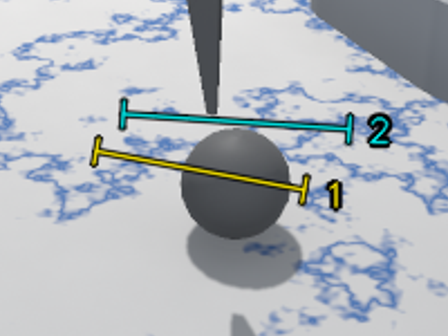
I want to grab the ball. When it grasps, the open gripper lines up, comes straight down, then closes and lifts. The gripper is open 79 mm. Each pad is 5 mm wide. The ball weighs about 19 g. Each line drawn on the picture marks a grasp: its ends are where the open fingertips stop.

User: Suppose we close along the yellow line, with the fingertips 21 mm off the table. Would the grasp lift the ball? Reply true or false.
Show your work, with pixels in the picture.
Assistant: Open fingertips: (96, 151) and (304, 189)
Way in: clear.
The fingers overlap it by 18 mm from their tips.
Width at the pads: 38 mm
Once gripped, the pads press on it about 10° from head-on.
Weight: about 19 g
Center of mass: (235, 183), 2 mm horizontally from the middle of where it's gripped
The pads can hold that.
Answer: true
